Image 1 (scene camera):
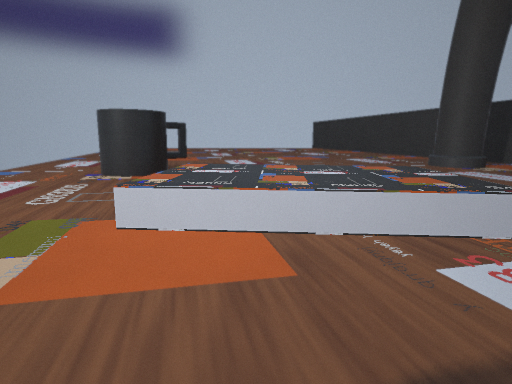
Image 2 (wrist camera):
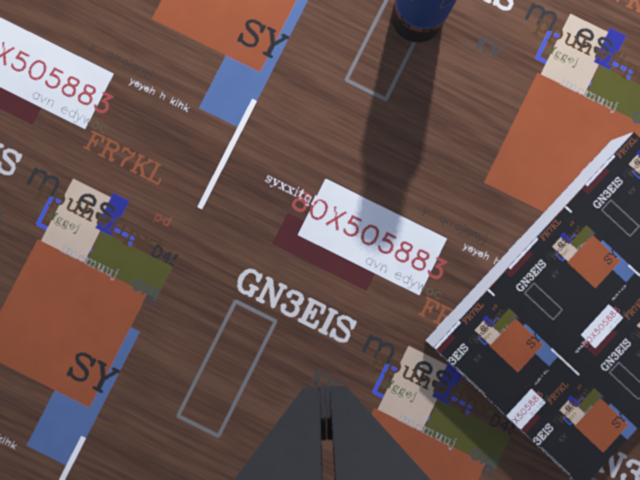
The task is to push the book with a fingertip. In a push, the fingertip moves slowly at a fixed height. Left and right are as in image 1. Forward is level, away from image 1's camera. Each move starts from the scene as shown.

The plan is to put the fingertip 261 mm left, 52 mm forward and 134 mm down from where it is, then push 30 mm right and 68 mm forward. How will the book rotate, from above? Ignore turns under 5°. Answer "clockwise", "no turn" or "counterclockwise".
clockwise

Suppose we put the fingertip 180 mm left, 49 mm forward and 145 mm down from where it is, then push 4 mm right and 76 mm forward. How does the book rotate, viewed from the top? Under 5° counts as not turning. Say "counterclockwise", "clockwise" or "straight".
clockwise

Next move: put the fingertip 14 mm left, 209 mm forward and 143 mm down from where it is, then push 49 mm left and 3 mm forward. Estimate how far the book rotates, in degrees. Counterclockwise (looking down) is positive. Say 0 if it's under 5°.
9

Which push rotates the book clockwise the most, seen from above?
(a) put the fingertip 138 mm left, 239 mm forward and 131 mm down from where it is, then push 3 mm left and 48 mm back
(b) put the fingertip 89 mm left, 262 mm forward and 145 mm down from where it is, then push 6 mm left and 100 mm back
(b)
